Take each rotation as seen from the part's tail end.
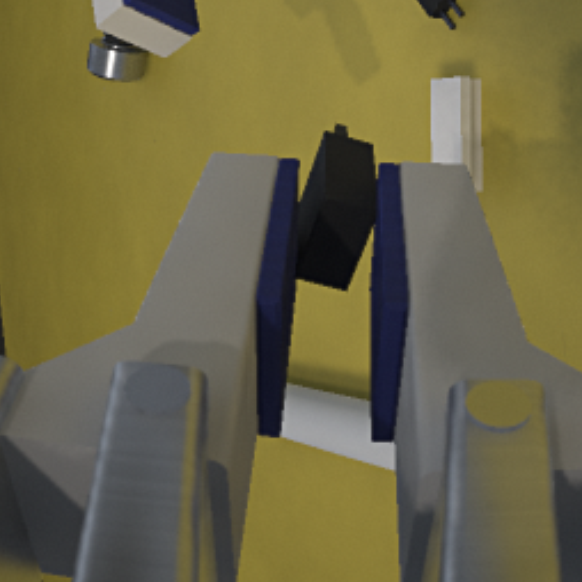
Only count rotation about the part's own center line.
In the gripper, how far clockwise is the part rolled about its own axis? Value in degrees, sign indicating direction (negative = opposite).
+16
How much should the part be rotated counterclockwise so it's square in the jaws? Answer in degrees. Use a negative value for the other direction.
+16
